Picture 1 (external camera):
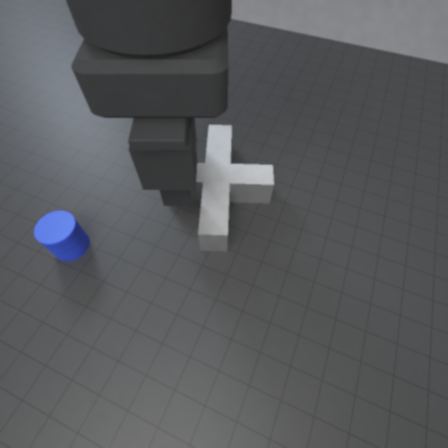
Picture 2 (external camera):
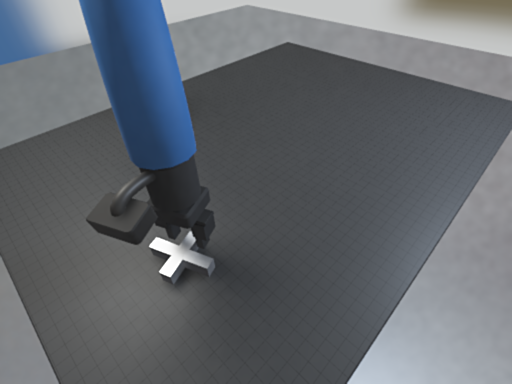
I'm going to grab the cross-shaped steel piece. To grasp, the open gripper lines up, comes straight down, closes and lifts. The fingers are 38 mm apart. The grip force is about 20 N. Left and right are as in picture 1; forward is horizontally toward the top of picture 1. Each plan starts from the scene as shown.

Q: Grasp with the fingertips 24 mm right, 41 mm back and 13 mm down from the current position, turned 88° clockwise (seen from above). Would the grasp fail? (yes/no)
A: no

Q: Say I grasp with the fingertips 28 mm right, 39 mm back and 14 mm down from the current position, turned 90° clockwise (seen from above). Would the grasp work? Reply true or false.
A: true

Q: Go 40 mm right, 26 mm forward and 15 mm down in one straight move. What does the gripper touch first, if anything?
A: The cross-shaped steel piece

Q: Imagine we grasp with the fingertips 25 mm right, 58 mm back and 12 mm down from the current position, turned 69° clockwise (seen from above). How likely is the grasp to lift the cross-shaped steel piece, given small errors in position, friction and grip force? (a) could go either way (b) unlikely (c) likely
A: b

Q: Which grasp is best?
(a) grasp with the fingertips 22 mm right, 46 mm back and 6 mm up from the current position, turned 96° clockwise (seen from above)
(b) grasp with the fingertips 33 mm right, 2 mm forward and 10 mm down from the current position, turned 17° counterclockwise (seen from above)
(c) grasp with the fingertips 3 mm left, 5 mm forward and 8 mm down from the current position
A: (c)

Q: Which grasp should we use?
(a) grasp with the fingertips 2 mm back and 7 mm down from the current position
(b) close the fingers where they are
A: (a)

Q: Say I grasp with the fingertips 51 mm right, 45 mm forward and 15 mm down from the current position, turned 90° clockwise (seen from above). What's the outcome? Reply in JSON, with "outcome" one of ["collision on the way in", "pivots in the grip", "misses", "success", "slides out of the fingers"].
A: {"outcome": "collision on the way in"}

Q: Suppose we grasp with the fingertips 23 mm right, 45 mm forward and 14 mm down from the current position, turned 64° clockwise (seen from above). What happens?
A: It swings in the fingers, since they grip too far from its center of mass.

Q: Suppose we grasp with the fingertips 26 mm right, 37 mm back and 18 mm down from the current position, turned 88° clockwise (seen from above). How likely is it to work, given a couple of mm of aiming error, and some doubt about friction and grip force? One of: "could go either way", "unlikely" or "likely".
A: likely
